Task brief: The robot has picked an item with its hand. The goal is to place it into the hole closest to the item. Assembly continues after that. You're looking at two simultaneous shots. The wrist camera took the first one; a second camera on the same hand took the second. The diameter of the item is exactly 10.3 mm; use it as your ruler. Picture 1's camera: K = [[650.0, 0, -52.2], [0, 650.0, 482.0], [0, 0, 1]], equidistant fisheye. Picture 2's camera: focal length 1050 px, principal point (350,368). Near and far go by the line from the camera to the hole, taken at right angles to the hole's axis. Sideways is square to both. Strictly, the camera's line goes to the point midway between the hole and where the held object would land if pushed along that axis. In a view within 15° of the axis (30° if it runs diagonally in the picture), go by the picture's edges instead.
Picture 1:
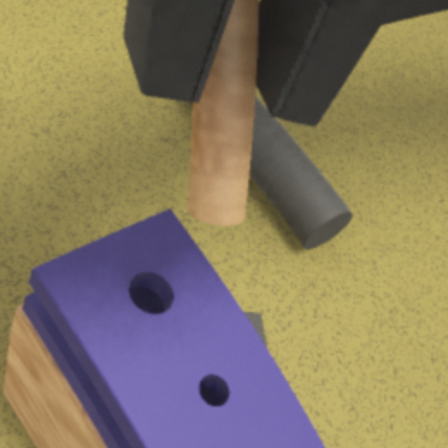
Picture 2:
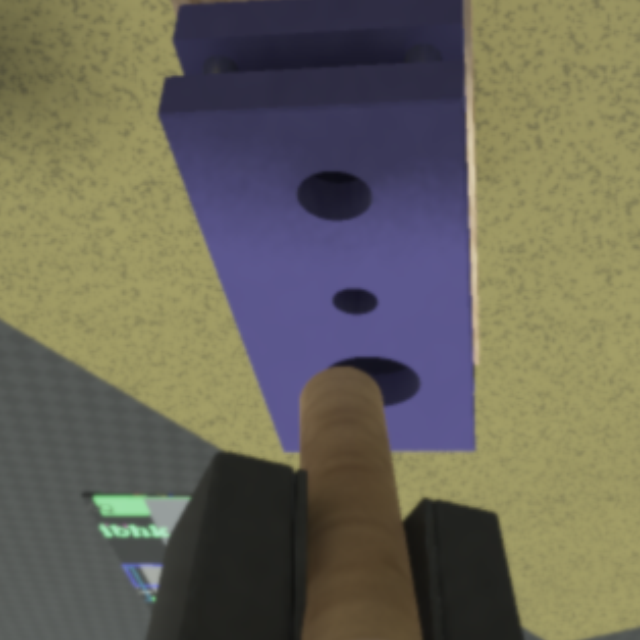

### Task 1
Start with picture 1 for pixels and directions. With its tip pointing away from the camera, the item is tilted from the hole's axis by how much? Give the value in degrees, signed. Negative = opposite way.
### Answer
-24.2

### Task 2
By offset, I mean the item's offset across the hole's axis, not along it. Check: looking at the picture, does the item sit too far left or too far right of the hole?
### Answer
Too far right

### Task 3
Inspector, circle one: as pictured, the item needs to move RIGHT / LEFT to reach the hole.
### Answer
Left

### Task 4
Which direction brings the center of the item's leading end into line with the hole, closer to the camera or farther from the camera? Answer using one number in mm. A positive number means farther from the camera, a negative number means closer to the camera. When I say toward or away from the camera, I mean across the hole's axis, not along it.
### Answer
-1.9

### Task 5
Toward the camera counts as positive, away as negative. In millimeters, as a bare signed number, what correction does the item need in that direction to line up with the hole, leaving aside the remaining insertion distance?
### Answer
1.9

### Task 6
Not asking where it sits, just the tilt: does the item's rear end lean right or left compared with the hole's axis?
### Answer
left

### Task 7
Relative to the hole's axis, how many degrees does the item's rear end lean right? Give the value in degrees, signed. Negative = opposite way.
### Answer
-25.1

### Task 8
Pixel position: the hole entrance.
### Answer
(151,292)

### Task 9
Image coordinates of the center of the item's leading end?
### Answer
(216,213)

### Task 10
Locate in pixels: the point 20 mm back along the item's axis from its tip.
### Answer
(223,106)

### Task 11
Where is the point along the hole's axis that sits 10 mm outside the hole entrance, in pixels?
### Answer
(165,271)

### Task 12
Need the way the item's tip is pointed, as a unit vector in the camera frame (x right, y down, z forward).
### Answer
[0.13, 0.68, 0.72]

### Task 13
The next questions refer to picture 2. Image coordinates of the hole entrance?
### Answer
(334,196)

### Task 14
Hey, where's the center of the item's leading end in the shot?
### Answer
(340,404)

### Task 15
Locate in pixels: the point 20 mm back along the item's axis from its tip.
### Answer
(348,489)

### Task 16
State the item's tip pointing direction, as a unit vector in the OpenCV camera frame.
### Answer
[-0.05, -0.42, 0.91]

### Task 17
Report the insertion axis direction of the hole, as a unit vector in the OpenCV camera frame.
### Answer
[0.05, -0.85, 0.52]

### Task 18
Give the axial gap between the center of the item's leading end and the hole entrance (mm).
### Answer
32.6

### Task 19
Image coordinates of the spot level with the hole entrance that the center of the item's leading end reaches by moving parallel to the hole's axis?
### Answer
(353,200)

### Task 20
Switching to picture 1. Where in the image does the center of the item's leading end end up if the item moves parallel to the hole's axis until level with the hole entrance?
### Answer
(162,292)

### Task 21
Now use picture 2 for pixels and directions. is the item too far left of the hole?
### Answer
no

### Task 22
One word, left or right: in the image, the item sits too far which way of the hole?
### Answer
right

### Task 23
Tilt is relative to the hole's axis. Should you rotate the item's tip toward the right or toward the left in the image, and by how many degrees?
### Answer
Toward the right, 3.4°

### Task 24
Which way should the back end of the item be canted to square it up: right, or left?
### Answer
It should be canted left.
